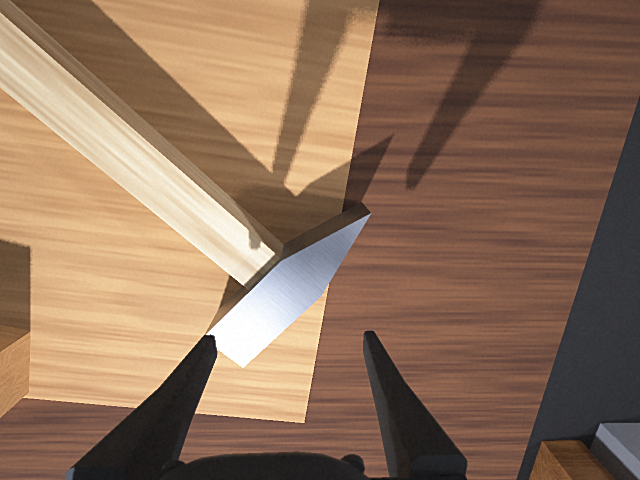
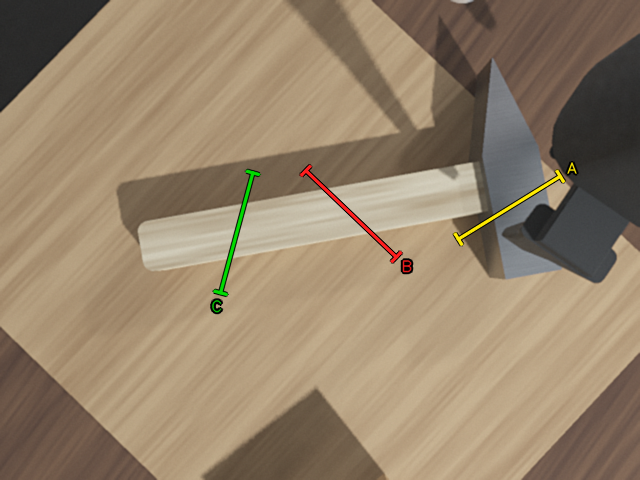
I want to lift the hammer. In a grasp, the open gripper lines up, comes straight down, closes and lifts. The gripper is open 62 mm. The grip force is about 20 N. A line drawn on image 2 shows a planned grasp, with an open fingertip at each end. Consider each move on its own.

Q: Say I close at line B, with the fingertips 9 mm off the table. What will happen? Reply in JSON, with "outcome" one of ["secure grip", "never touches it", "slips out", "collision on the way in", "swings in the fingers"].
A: {"outcome": "swings in the fingers"}

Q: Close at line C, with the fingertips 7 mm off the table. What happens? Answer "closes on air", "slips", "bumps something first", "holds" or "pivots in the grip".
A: pivots in the grip
